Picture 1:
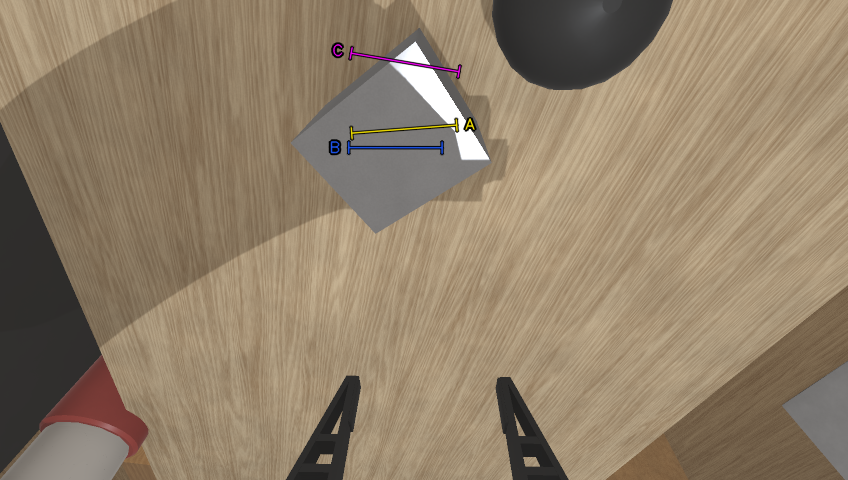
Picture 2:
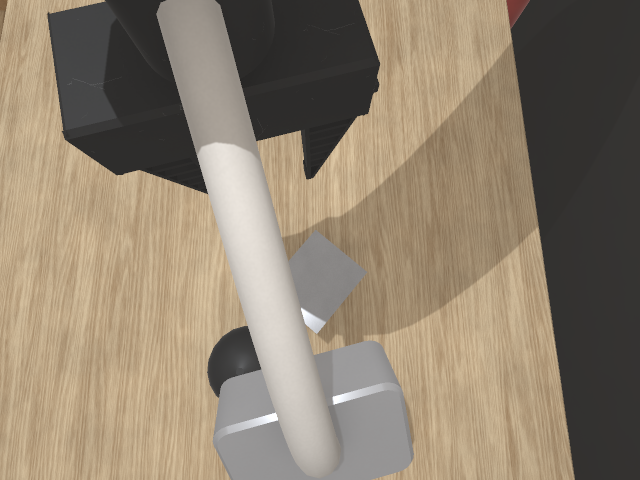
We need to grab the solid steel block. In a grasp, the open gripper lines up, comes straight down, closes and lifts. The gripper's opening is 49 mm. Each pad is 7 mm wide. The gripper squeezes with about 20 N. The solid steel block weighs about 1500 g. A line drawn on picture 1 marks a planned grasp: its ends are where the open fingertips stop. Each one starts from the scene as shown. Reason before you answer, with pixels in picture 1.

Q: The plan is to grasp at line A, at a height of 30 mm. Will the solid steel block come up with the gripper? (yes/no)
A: Open fingertips: [351, 133] and [456, 125]
Way in: a finger hits the solid steel block at [337, 147].
Answer: no

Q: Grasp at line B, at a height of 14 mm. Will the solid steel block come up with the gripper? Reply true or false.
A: Open fingertips: [348, 147] and [442, 147]
Way in: a finger hits the solid steel block at [446, 189].
Answer: false
